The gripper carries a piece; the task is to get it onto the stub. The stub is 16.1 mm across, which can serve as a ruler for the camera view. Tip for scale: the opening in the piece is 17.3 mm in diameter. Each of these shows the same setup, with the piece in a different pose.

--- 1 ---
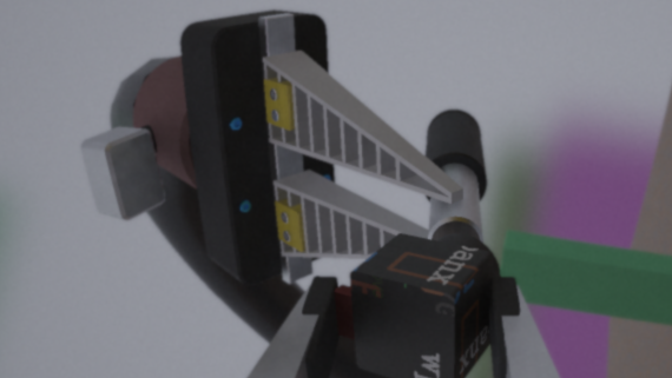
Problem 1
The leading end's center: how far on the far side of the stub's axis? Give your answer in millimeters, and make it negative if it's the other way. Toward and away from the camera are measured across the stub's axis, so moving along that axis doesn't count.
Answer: -0.4

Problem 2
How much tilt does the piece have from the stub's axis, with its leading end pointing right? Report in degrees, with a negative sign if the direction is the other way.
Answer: +25

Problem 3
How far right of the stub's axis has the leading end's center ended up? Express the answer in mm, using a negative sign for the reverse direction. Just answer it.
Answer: +2.2

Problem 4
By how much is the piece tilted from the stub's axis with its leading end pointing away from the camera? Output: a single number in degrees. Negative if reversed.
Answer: +1

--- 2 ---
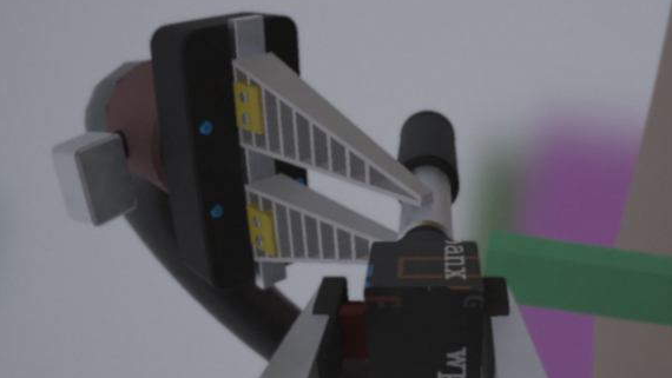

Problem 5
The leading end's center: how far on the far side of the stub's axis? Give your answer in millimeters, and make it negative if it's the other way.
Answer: 0.0

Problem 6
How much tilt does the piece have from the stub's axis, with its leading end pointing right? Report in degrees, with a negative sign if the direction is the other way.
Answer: 0

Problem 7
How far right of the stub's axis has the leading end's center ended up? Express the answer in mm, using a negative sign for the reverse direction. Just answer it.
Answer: +0.1

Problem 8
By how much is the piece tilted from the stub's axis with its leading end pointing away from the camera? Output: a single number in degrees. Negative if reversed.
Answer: 0

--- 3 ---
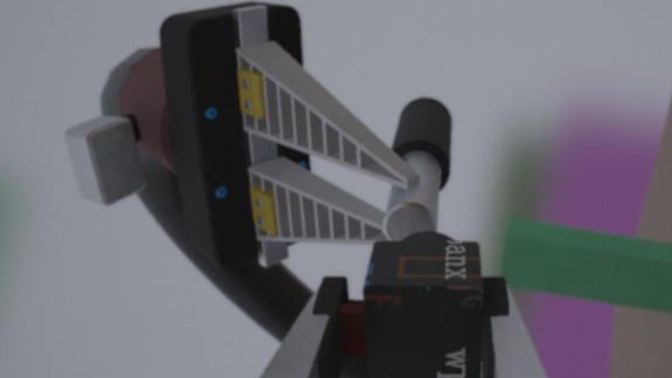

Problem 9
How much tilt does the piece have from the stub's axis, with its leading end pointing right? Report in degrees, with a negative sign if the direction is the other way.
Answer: 0

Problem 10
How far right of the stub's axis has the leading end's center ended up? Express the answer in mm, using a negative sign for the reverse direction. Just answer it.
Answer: +6.4

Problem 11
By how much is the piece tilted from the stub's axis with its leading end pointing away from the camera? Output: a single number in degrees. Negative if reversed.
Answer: +2

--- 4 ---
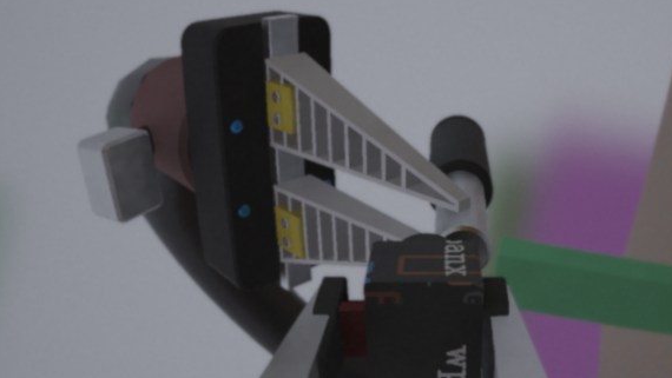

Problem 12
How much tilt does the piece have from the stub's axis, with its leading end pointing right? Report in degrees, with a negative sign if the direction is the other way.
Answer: -1

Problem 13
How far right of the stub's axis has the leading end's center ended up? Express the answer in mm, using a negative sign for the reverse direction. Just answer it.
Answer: -9.8

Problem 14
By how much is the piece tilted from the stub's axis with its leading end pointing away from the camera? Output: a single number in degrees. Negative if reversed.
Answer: +2

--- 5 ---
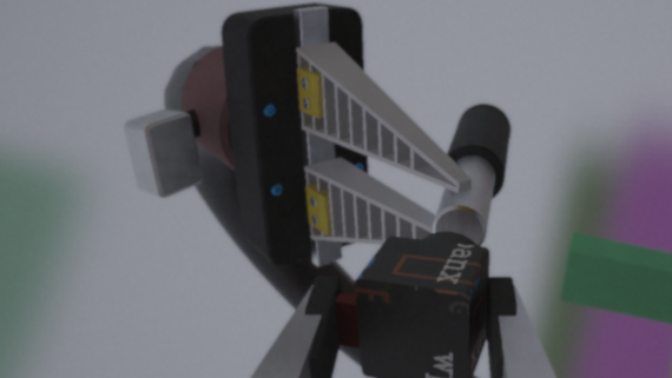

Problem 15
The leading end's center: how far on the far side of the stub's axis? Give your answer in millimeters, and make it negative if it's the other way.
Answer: -0.1

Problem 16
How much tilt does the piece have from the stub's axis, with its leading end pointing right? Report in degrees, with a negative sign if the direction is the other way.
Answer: +7

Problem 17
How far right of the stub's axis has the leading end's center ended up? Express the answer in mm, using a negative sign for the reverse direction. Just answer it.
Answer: 0.0

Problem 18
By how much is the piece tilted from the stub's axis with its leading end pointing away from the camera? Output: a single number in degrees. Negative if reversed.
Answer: -2

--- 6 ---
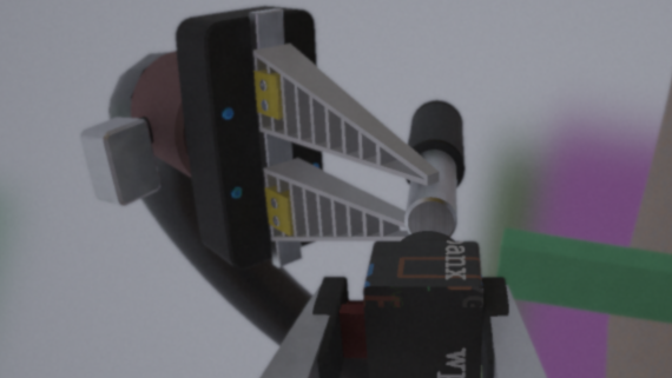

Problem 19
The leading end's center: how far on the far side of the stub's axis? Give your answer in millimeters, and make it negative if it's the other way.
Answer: 0.0

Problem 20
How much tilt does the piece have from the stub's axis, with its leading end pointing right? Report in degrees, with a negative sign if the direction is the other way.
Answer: 0

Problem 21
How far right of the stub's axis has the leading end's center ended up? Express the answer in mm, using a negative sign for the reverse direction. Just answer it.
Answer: 0.0

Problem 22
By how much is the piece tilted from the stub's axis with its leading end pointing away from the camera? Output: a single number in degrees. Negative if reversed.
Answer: 0

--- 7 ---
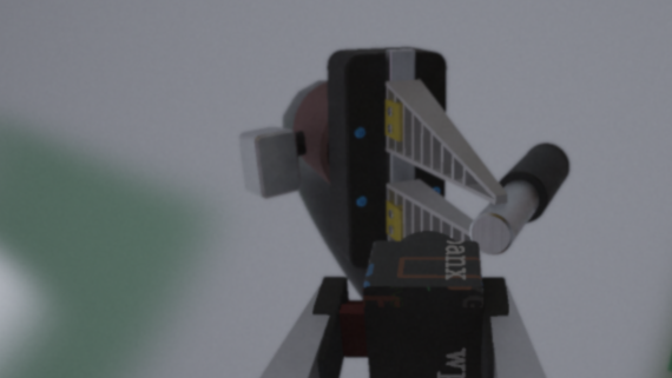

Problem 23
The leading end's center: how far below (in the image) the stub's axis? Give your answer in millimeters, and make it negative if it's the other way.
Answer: -12.6

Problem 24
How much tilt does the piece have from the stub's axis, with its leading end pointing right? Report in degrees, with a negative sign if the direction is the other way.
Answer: -19

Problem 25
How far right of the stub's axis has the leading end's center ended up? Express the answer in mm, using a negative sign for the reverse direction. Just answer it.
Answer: -0.3

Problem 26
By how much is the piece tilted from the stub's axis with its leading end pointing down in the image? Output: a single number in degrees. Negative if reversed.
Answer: -5

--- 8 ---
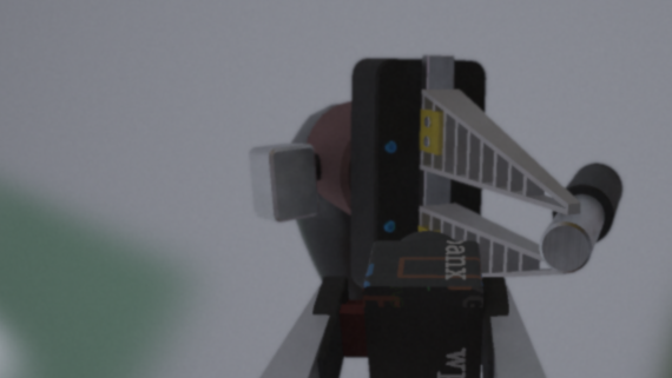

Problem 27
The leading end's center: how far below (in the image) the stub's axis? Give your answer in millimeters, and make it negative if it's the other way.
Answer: -0.9

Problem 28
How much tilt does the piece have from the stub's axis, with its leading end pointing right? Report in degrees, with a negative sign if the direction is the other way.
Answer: -17

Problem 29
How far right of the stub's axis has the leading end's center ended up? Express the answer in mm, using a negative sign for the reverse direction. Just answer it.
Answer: -32.2

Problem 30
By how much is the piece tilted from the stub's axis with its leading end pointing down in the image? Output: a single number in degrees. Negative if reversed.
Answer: -12
